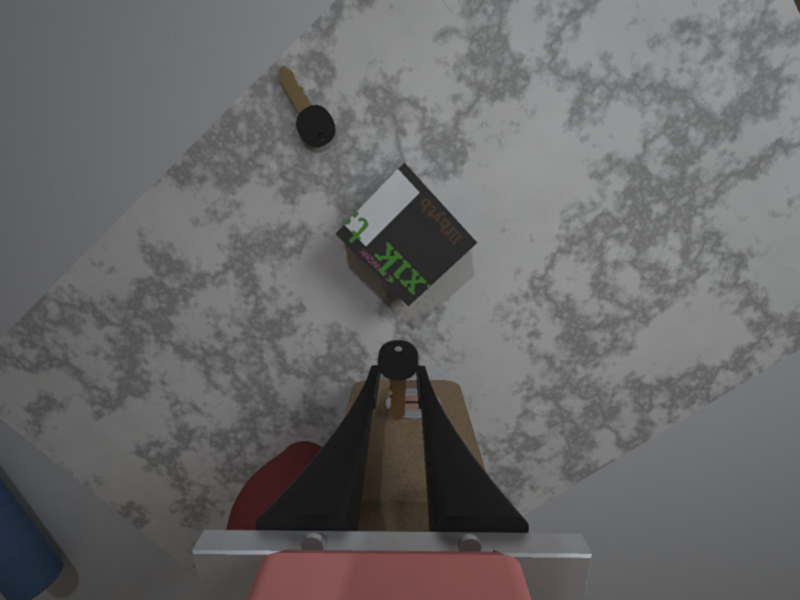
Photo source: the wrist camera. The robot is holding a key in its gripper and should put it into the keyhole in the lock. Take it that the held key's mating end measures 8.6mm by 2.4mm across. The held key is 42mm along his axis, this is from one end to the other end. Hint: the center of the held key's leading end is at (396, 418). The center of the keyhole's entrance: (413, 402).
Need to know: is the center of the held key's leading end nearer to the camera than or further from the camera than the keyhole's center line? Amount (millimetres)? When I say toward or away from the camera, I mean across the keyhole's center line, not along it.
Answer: 15.8 mm nearer
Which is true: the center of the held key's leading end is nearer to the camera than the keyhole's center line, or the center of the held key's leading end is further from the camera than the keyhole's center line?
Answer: Nearer
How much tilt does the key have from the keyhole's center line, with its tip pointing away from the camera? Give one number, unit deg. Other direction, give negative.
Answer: 0
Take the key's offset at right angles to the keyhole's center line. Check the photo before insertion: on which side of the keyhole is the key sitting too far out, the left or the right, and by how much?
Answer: The left, 9.0 mm
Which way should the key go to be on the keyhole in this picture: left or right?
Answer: right
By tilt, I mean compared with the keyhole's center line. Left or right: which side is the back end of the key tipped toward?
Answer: Right
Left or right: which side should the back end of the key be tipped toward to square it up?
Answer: Left
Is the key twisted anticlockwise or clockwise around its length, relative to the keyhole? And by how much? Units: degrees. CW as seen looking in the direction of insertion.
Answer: Unclear from this view: probably between 7° clockwise and 21° anticlockwise. A closer look or another angle would help.
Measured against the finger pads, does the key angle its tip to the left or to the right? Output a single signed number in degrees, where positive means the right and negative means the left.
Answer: -2
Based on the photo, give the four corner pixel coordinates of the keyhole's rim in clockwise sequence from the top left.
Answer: (405, 401), (421, 401), (421, 403), (405, 403)
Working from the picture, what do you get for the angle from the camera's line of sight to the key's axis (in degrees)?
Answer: 56
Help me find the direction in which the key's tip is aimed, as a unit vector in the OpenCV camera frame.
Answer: [-0.03, 0.96, 0.27]
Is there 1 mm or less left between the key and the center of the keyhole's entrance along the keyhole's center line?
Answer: Yes
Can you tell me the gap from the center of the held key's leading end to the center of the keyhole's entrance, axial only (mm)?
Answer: 0.2
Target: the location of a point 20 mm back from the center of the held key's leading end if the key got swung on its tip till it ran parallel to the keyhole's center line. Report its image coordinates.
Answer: (396, 383)
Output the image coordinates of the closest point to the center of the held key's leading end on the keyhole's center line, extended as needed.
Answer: (413, 402)
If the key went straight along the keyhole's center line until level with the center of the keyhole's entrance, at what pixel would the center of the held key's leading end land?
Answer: (396, 418)
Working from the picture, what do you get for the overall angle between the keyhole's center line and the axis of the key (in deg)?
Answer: 2
